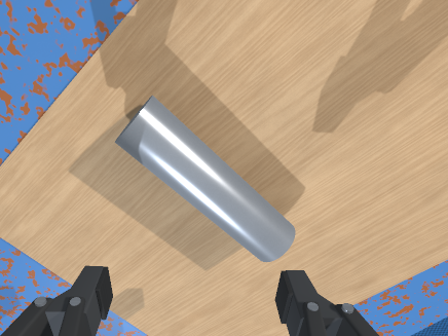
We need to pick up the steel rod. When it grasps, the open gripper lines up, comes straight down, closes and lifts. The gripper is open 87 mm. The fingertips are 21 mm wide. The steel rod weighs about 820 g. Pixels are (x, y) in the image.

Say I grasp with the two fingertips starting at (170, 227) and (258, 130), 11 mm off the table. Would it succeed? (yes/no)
yes
